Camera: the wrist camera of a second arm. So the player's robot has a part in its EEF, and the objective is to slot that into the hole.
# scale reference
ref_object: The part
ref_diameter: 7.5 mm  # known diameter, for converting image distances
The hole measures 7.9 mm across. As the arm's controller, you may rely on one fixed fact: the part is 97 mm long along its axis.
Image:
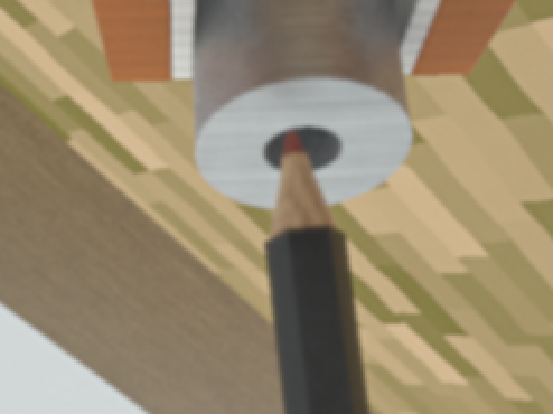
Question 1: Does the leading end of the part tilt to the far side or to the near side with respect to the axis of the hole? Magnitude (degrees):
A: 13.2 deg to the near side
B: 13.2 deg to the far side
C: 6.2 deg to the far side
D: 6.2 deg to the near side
A

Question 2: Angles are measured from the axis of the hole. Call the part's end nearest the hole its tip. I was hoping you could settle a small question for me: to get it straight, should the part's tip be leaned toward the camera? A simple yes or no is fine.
No

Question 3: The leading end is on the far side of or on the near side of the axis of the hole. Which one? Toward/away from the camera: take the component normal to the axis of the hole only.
Near side

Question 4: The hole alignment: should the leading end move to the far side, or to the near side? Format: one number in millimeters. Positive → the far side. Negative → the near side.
6.3

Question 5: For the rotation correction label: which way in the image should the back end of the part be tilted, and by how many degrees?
Left, 2.5°

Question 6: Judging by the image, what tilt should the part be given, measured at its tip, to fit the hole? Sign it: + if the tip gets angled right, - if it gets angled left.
2.5°
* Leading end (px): [291, 131]
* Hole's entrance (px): [302, 150]
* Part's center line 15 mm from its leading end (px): [310, 286]
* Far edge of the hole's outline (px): [304, 173]
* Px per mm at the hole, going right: 10.2
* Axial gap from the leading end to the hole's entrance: 2.3 mm
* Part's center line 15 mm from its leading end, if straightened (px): [302, 273]
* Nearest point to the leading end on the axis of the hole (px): [304, 169]
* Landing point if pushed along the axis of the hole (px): [289, 111]
